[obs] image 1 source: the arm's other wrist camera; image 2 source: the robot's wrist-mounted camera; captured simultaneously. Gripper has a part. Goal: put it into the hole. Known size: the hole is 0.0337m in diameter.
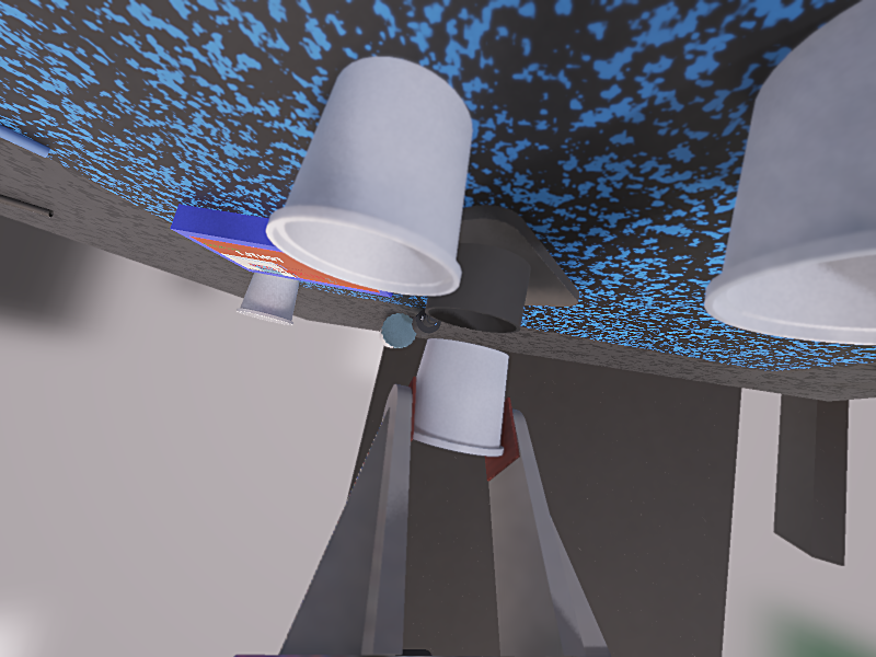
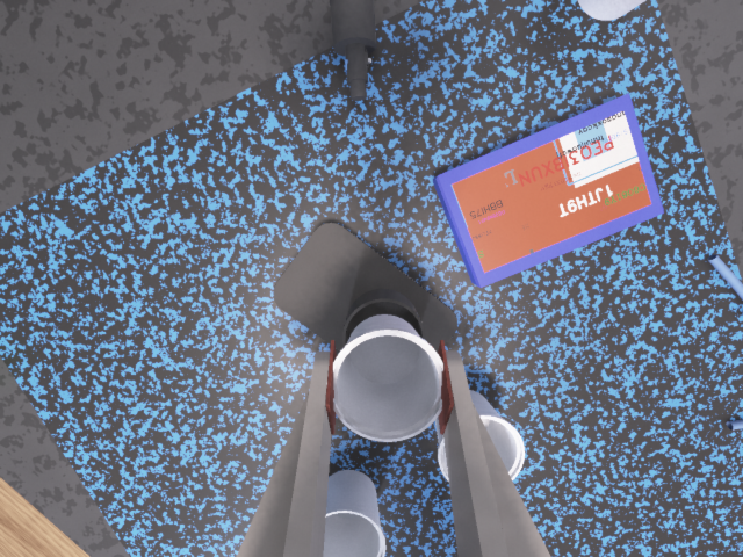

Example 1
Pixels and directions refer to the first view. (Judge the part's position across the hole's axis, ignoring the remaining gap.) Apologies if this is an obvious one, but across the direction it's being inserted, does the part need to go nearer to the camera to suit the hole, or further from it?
further
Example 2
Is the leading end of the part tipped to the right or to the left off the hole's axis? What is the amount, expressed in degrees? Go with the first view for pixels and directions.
0 deg
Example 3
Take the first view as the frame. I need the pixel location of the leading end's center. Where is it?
(467, 348)
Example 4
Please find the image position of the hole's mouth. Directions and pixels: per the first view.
(471, 321)
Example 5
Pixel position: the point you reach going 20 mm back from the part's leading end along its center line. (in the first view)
(456, 402)
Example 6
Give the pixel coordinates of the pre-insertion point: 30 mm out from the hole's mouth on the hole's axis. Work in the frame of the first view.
(455, 400)
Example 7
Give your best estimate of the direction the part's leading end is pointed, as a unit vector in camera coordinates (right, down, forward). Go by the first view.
[0.21, -0.96, 0.16]
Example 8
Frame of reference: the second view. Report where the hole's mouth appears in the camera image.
(383, 339)
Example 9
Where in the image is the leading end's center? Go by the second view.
(384, 350)
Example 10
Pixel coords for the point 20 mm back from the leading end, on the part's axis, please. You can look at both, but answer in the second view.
(386, 370)
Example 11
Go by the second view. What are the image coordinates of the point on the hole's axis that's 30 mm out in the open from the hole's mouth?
(386, 366)
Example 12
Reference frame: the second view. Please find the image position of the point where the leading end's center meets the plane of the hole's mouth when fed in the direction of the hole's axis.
(383, 342)
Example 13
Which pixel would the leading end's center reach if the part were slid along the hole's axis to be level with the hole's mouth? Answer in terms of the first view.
(473, 321)
